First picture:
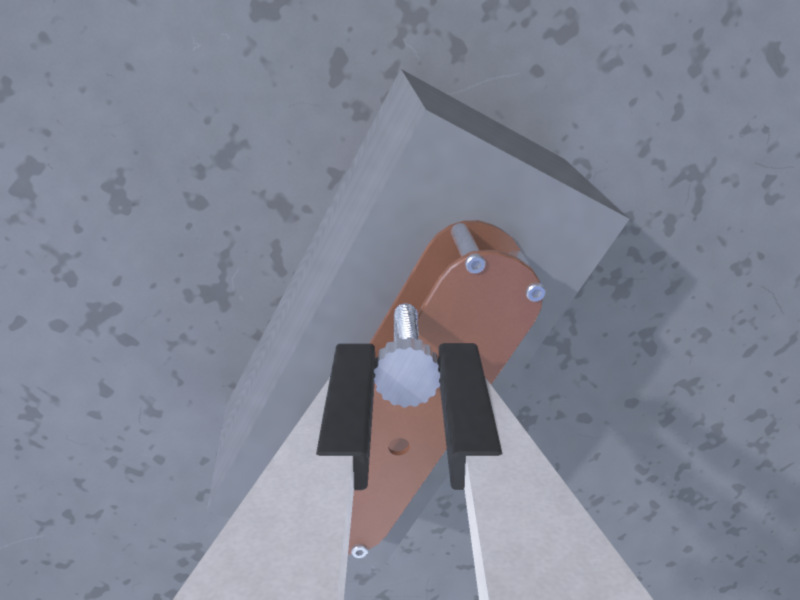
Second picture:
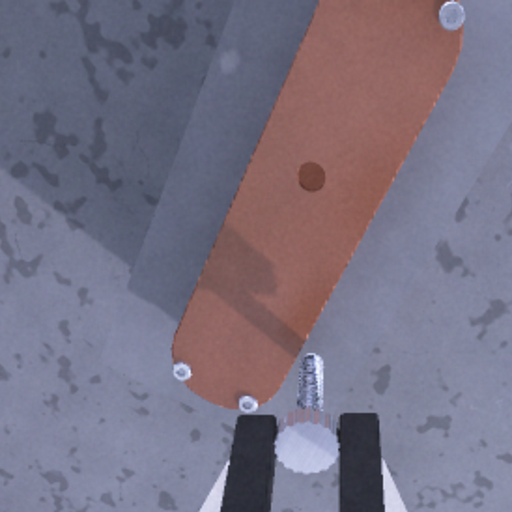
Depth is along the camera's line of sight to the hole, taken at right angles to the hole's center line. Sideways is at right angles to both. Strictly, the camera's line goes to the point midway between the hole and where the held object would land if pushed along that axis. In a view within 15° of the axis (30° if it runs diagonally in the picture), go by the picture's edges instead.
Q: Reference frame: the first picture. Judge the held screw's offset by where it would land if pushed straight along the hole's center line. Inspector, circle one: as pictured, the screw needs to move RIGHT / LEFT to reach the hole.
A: Left
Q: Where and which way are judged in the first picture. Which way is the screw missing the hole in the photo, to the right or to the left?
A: It's missing it to the right.
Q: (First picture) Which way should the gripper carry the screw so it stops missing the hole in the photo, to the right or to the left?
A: It should carry it to the left.
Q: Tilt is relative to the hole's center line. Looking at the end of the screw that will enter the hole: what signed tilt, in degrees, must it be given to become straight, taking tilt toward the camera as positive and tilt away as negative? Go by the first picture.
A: 7°
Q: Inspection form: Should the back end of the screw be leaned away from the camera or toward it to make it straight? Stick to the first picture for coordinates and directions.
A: The back end should be leaned 7° away from the camera.
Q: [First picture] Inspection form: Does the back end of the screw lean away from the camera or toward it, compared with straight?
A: The back end leans 7° toward the camera.
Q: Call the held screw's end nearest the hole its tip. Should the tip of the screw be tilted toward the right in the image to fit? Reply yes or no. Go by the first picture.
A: no
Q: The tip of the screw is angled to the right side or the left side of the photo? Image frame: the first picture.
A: It is angled to the right side.
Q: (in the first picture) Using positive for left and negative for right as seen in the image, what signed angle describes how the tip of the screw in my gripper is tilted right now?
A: -5°
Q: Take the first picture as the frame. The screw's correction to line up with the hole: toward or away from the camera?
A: Away
